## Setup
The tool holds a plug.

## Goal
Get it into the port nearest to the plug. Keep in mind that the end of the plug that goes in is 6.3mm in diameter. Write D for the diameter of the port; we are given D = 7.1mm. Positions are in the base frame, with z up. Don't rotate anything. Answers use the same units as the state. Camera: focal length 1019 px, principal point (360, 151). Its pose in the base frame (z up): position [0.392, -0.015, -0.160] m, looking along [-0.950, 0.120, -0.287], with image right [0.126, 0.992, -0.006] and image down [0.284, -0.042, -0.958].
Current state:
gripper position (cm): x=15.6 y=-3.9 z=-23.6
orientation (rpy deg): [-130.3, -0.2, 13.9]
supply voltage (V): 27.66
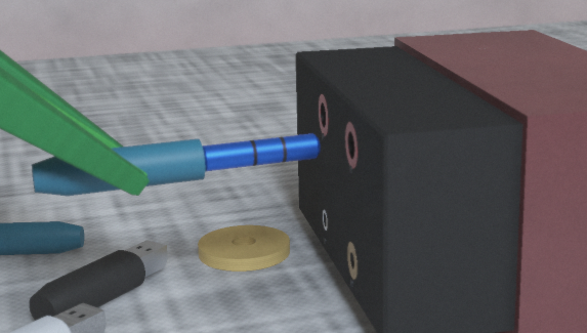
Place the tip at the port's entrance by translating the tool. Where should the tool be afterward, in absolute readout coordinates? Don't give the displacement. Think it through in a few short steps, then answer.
Now at x=15.6 y=-3.9 z=-23.6
Move by x=-0.1 y=0.9 z=-0.1
x: 15.6 - 0.1 = 15.5
y: -3.9 + 0.9 = -3.0
z: -23.6 - 0.1 = -23.7
Final answer: x=15.5 y=-3.0 z=-23.7
